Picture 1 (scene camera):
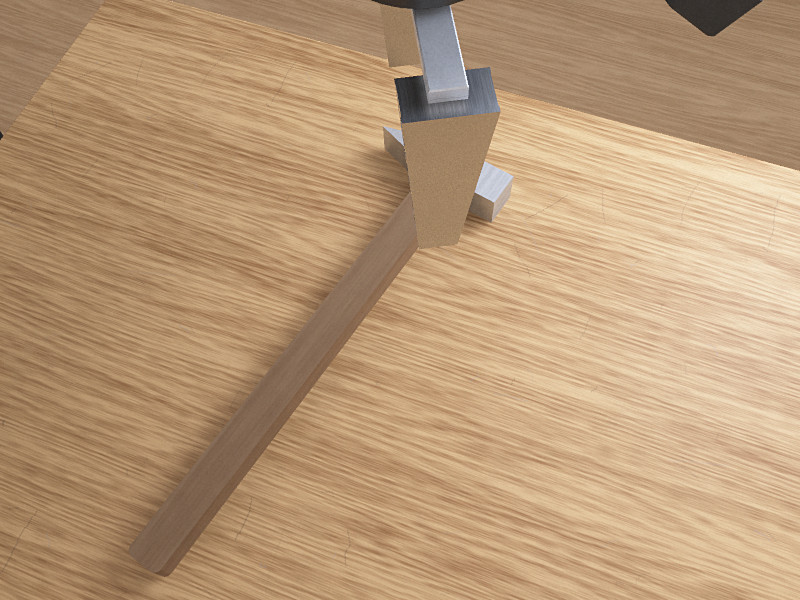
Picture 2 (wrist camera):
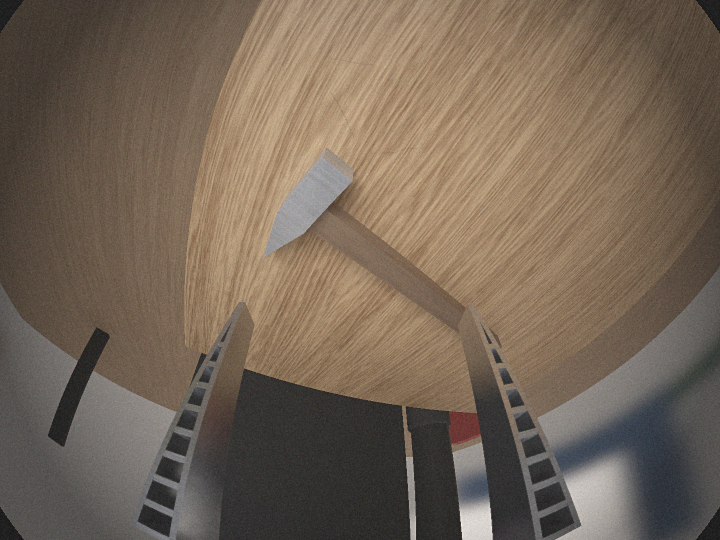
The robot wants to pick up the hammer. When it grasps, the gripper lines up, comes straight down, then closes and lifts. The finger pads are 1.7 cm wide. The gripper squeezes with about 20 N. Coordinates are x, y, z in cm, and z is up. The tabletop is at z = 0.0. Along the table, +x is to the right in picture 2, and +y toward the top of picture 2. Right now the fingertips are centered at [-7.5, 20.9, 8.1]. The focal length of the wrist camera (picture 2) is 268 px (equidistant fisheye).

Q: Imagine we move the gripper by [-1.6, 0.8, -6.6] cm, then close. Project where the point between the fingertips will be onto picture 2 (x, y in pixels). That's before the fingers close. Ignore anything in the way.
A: [330, 226]

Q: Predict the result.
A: It's held firmly, and lifts cleanly.

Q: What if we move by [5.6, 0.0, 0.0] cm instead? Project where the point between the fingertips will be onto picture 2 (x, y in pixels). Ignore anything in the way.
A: [470, 314]

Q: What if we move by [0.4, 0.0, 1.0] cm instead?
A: [365, 335]

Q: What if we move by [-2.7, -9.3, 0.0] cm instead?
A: [321, 393]

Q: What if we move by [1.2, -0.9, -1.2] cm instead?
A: [380, 311]
